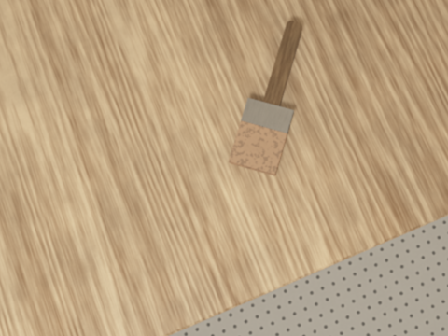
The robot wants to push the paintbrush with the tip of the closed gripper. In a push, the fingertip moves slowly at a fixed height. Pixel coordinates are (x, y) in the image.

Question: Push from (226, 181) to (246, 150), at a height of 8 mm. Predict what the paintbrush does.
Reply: It slides along with almost no turn.
